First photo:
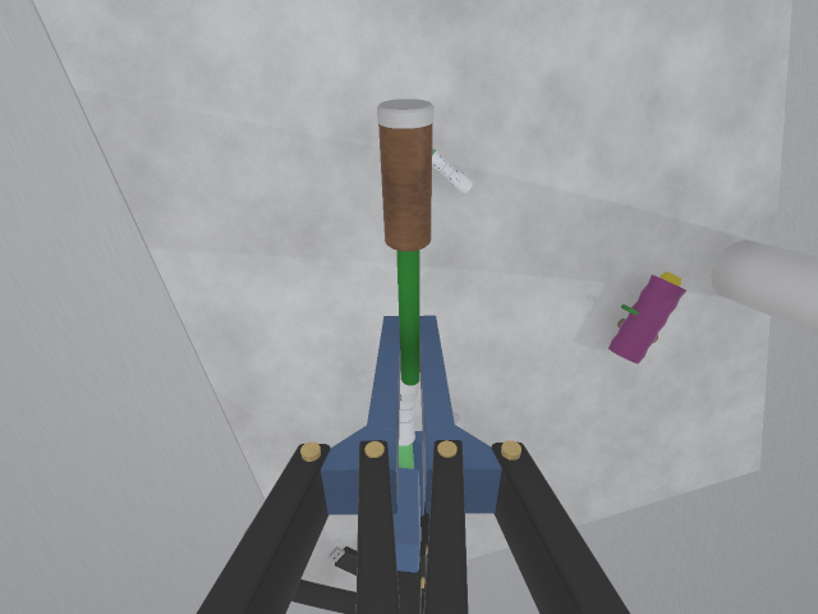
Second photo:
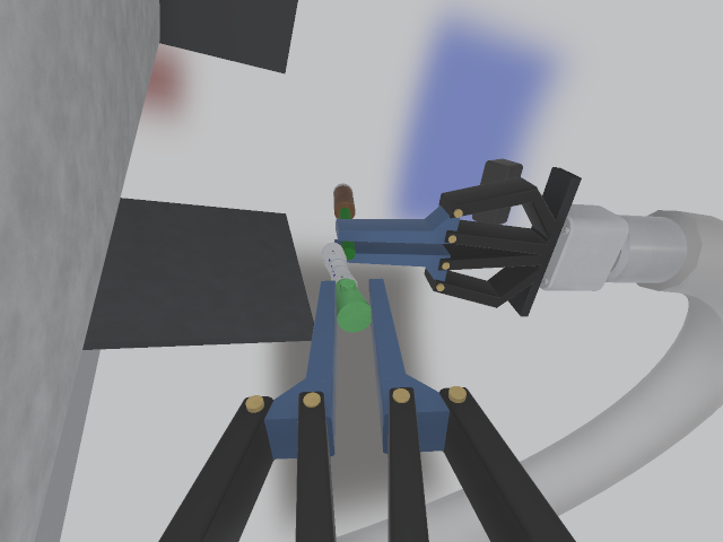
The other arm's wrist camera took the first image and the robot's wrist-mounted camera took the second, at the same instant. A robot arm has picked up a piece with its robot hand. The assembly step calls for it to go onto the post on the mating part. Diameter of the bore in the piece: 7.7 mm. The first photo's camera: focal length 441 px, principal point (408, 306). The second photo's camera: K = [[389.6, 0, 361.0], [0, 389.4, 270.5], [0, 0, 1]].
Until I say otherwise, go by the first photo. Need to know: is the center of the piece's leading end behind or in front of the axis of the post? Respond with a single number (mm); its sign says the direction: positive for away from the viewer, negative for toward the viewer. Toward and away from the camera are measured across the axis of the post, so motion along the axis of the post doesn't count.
9
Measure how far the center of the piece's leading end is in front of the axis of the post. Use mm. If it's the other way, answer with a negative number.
-9
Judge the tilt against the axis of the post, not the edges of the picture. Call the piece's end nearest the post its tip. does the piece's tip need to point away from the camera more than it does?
no
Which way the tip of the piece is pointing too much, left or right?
It points too much to the right.
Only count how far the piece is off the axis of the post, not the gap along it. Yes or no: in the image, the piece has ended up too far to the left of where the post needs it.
Yes
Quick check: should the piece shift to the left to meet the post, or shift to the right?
It should shift to the right.
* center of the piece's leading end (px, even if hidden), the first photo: (406, 366)
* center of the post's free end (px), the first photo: (410, 378)
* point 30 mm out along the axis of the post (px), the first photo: (411, 430)
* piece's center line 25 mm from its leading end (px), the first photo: (403, 415)
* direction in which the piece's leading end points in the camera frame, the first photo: [0.05, -0.88, -0.47]
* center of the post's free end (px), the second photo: (348, 254)
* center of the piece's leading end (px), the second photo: (332, 252)
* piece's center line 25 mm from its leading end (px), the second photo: (340, 274)
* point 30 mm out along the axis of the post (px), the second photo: (351, 284)
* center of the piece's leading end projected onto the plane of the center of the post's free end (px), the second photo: (332, 250)
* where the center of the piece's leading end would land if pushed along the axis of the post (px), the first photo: (406, 362)
